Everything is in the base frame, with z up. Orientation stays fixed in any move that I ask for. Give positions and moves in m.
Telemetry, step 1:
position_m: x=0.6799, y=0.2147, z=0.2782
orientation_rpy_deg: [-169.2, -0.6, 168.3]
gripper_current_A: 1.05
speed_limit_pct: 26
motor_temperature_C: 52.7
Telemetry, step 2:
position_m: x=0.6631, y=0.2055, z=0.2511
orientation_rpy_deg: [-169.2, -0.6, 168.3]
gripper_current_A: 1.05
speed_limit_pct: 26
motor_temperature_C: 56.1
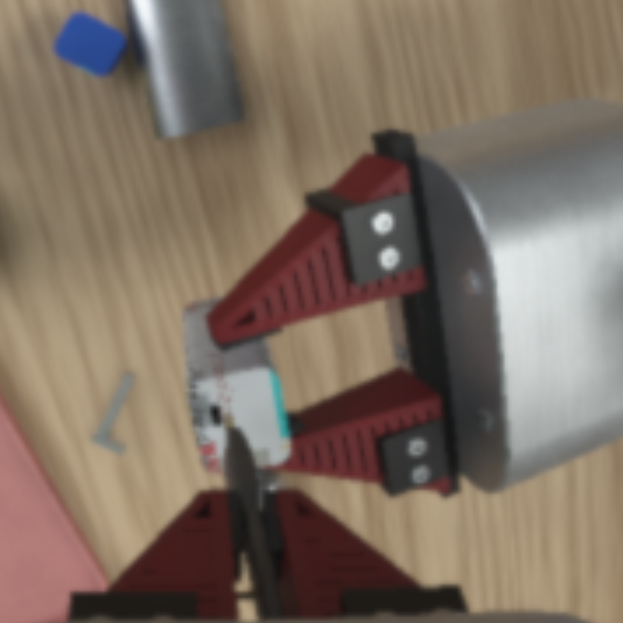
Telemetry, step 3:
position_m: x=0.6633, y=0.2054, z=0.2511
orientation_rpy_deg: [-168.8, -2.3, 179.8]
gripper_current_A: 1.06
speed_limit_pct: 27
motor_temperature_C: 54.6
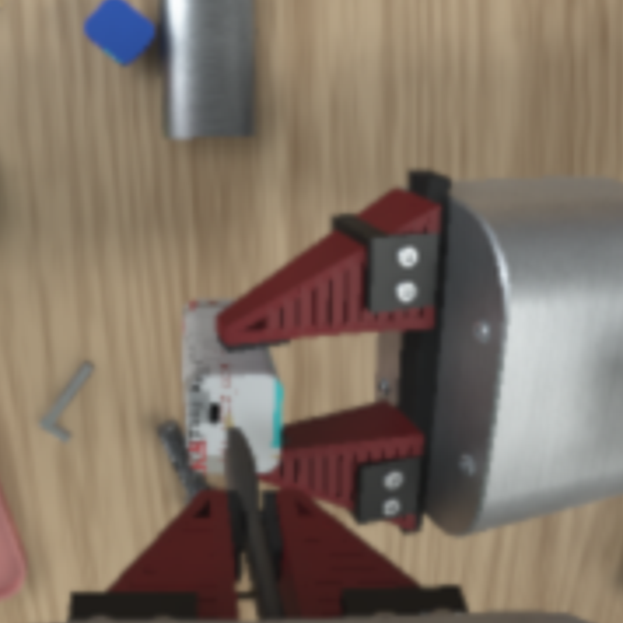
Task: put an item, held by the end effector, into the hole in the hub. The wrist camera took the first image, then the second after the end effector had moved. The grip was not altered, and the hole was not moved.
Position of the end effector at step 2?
x=0.6631, y=0.2055, z=0.2511

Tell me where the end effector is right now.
x=0.6633, y=0.2054, z=0.2511
